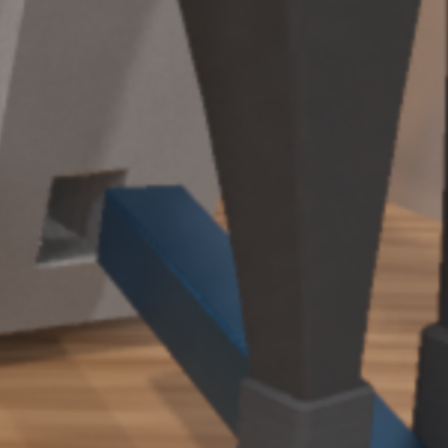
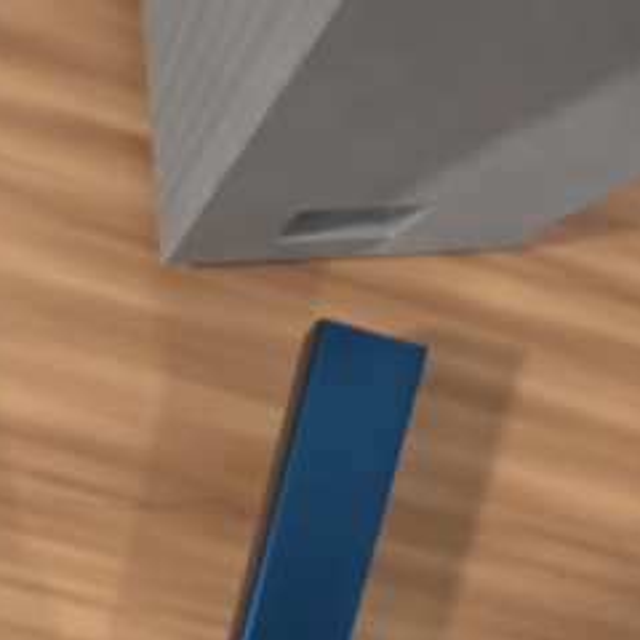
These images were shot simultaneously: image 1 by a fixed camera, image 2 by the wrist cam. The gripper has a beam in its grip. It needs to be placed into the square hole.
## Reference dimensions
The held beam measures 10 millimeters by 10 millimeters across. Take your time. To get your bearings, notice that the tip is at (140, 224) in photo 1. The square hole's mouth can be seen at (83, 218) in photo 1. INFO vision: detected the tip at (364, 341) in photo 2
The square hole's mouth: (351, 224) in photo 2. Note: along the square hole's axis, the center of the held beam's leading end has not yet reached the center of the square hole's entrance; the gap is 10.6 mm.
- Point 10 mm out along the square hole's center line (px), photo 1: (133, 248)
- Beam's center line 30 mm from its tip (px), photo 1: (231, 331)
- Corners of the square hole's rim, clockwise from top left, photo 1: (54, 179), (129, 171), (111, 256), (38, 265)
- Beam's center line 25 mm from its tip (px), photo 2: (294, 612)
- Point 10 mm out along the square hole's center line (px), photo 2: (356, 339)
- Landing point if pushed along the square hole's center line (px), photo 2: (359, 215)
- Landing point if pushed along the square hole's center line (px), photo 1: (87, 193)
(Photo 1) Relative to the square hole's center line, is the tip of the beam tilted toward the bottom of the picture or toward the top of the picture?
Up
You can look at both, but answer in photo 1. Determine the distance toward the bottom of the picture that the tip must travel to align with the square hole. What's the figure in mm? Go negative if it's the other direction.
2.9
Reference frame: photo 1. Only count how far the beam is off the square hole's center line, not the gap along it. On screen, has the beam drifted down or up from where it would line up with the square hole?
Up
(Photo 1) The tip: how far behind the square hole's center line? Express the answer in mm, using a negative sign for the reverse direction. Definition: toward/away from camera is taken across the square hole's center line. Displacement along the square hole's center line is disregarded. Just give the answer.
-1.9
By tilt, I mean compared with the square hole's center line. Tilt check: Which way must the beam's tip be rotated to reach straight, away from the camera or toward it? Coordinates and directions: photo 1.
The tip must be rotated 16° toward the camera.
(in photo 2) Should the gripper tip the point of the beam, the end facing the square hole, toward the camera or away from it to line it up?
Toward the camera
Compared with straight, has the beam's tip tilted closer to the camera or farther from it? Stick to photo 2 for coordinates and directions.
Farther from the camera.
